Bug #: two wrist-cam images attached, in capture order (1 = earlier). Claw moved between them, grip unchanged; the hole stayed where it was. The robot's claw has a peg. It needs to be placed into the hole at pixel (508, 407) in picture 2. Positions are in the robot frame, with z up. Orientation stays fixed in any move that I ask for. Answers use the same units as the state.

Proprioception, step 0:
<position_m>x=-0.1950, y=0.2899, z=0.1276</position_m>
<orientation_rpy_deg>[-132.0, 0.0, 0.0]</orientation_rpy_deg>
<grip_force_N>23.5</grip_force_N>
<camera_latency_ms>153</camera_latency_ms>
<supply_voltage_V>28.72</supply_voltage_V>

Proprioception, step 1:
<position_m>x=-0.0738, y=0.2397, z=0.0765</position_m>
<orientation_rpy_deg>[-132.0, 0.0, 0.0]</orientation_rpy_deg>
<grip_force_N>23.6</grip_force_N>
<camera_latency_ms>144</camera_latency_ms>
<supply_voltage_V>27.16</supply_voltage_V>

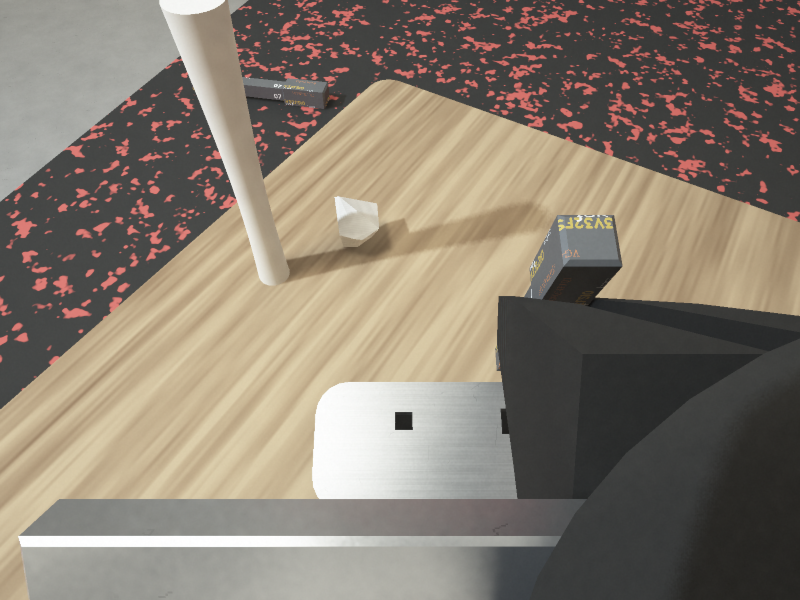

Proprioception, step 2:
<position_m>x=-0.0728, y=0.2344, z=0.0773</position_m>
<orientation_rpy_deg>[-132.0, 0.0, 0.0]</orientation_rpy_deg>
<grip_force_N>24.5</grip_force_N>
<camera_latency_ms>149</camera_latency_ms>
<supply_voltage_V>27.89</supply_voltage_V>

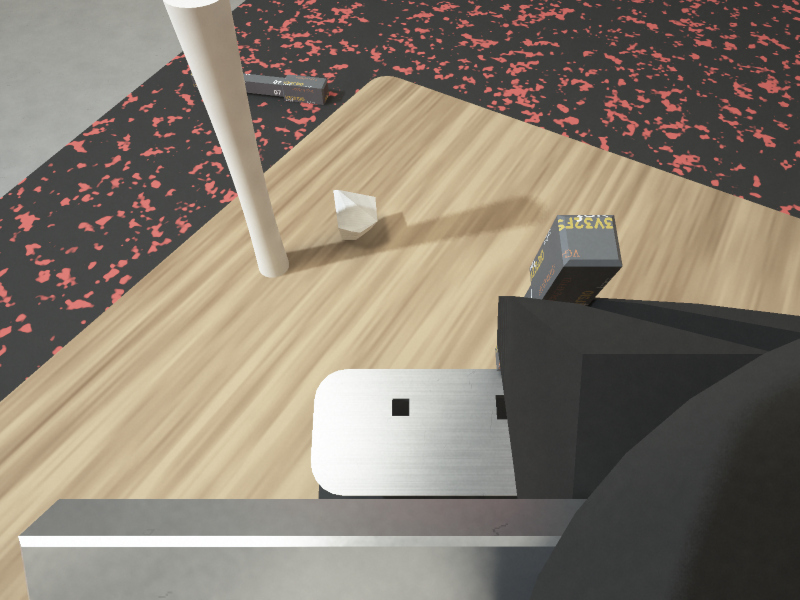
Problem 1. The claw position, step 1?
x=-0.0738, y=0.2397, z=0.0765
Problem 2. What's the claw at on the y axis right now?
0.2344
